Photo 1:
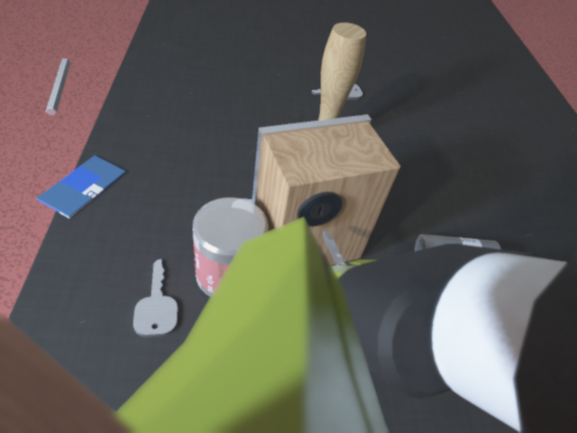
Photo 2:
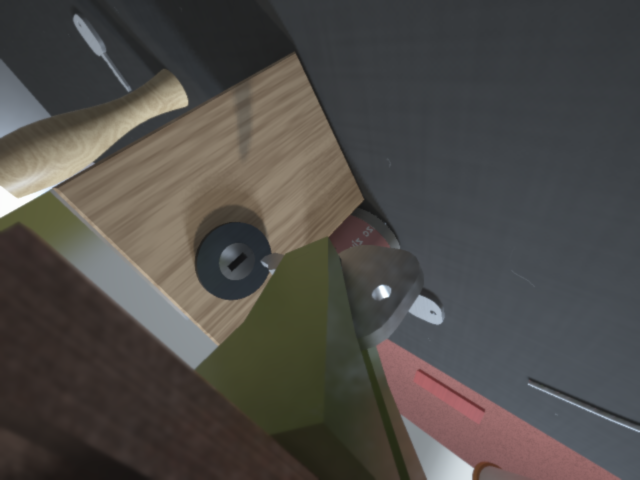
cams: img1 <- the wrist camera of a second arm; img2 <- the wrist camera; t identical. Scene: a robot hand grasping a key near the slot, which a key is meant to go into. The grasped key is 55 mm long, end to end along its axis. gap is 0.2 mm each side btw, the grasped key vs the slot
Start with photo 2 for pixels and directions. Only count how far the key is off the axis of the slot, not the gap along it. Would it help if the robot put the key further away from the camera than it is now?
No
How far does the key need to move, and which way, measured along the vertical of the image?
3.0 mm toward the bottom
